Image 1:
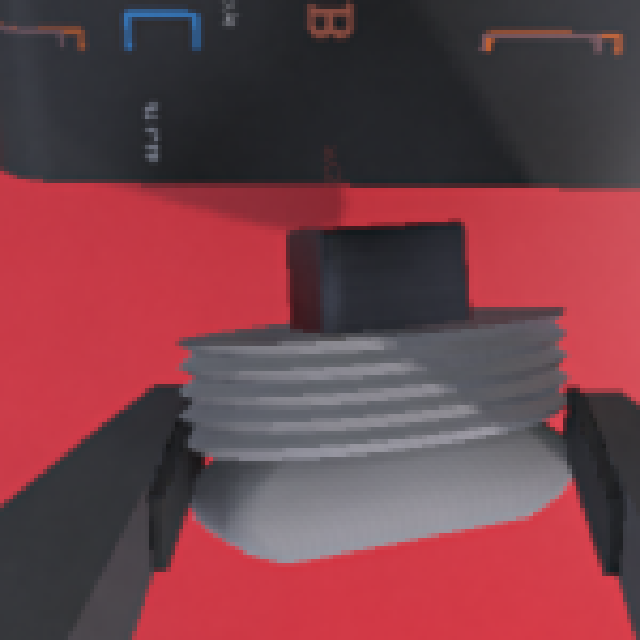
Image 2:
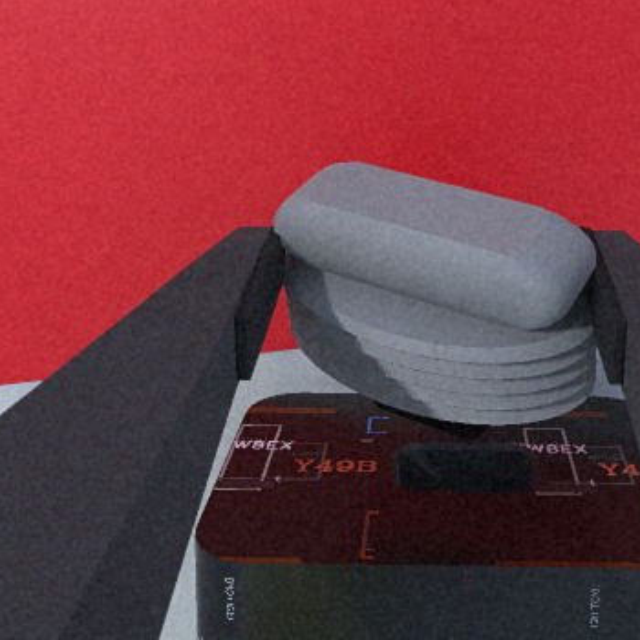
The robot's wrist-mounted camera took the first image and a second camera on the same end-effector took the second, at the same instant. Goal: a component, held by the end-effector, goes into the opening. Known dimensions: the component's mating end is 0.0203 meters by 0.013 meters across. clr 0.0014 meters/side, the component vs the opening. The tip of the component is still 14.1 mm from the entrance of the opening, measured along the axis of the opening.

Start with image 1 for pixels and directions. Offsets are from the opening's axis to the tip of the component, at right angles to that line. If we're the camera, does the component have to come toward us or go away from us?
away from us

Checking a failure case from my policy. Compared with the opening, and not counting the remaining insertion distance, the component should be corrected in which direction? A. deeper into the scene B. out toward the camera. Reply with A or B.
A

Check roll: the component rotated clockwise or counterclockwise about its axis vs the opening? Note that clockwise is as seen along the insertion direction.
Clockwise

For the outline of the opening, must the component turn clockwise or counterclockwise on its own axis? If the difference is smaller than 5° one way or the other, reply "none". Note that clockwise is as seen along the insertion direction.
Counterclockwise

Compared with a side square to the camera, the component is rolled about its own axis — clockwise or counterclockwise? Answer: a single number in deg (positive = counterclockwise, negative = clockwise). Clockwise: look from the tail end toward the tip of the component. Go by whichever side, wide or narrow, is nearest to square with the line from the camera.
-28

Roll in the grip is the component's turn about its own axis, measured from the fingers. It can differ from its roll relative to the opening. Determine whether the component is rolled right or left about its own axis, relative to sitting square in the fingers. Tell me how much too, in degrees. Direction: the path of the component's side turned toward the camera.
28° right

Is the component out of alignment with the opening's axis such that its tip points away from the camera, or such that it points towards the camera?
Away
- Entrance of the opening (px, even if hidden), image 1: (339, 102)
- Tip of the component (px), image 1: (375, 225)
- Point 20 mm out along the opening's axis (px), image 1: (339, 252)
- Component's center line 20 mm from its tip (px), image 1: (384, 386)
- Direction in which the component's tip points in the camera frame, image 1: [-0.06, -1.00, -0.02]
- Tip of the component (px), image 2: (440, 398)
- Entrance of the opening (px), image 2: (466, 466)
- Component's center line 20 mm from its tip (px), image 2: (433, 301)
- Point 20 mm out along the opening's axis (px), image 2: (467, 352)
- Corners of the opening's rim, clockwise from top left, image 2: (399, 444), (530, 446), (539, 489), (396, 488)
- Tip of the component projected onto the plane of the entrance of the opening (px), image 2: (439, 480)
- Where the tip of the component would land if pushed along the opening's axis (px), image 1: (375, 114)
